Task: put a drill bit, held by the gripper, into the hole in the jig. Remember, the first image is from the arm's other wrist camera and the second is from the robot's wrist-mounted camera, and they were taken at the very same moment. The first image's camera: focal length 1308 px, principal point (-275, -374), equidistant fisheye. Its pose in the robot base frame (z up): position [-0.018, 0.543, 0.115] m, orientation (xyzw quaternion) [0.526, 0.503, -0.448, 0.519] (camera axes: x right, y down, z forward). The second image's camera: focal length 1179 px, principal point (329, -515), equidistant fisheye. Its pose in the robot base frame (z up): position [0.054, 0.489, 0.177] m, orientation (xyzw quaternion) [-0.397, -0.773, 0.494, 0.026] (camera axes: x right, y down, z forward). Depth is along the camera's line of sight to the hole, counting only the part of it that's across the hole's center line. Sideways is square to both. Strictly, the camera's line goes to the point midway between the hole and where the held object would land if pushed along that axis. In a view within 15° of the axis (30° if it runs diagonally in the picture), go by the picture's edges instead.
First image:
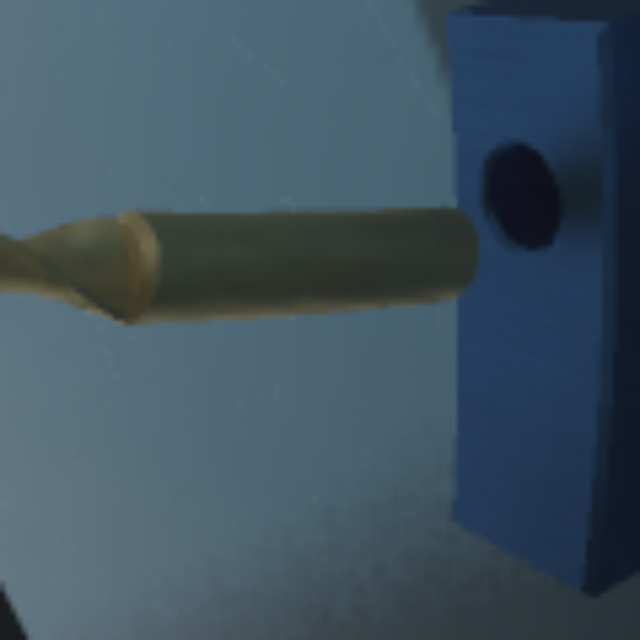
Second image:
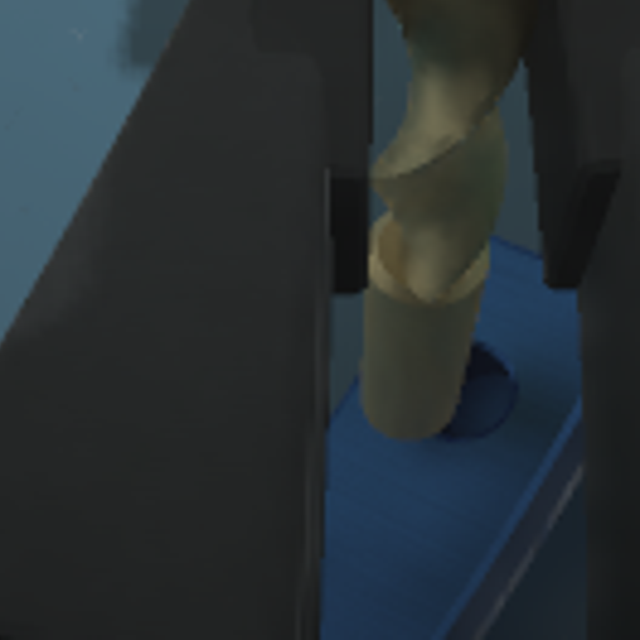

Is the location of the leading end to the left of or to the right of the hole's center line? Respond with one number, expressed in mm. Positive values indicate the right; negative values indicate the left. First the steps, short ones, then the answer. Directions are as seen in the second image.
Leading end at (408, 402), hole at (460, 390)
Gap along the axis ≈ 8.4 mm
Pushed straight in, it lands at (423, 410)
Its miss has a component of 37.2 px to the left
Scale that way ≈ 8.18 px/mm
Offset = 37.2 / 8.18 = 4.5 mm
Answer: -4.5
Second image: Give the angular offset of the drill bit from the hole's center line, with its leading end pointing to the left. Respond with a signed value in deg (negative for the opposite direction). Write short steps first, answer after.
Leading end at (408, 402)
50 mm back along its center line: (430, 225)
If it were straight, that would be at (275, 320)
The difference has a component of 150.0 px to the right
At about 12.06 px/mm, that's 150.0 / 12.06 = 12.4 mm
Its back end leans asin(12.4 / 50) = 14° that way, so its leading end points to the left
Answer: 14
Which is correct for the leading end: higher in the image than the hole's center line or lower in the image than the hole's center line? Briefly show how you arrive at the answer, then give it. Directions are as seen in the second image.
Leading end at (408, 402), hole at (460, 390)
Gap along the axis ≈ 8.4 mm
Pushed straight in, it lands at (423, 410)
Its miss has a component of 17.4 px toward the bottom of the picture
Scale that way ≈ 7.35 px/mm
Offset = 17.4 / 7.35 = 2.4 mm
Answer: Lower
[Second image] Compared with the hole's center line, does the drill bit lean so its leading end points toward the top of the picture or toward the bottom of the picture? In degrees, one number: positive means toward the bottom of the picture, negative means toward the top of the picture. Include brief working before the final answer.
Leading end at (408, 402)
50 mm back along its center line: (430, 225)
If it were straight, that would be at (275, 320)
The difference has a component of 90.3 px toward the top of the picture
At about 11.04 px/mm, that's 90.3 / 11.04 = 8.2 mm
Its back end leans asin(8.2 / 50) = 9° that way, so its leading end points toward the bottom of the picture
Answer: 9
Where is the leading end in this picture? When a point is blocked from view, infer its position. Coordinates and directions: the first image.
(450, 253)
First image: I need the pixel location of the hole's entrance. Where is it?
(519, 199)
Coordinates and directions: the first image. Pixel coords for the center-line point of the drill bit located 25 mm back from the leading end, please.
(284, 264)
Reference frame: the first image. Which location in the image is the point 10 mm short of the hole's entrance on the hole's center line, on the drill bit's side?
(452, 225)
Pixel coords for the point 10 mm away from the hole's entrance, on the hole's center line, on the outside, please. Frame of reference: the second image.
(444, 379)
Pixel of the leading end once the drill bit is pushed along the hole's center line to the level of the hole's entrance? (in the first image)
(505, 231)
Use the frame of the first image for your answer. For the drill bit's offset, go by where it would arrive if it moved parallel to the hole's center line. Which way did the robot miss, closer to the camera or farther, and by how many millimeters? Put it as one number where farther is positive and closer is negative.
+4.2 mm
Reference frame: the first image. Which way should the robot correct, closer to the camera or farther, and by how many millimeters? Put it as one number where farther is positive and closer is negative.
-4.2 mm
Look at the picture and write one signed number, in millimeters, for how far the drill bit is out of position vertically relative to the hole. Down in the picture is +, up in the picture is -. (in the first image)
+2.9 mm
